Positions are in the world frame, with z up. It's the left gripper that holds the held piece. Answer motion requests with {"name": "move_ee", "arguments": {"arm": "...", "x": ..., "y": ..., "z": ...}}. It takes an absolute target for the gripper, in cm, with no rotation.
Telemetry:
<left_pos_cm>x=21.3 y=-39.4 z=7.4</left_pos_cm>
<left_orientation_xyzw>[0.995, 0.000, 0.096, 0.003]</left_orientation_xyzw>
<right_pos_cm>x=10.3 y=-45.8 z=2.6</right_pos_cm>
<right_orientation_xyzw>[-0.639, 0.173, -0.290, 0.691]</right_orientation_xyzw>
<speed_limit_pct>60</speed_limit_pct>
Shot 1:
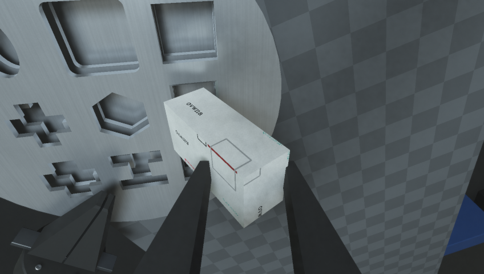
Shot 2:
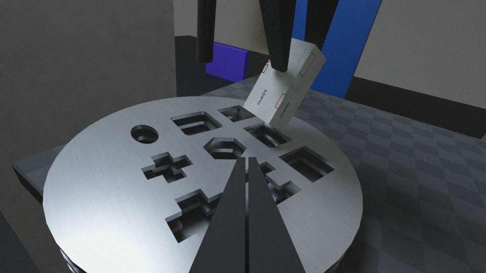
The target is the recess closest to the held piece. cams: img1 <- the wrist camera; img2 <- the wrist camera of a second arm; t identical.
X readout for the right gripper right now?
10.3 cm
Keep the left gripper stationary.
{"name": "move_ee", "arguments": {"arm": "left", "x": 21.3, "y": -39.4, "z": 7.4}}
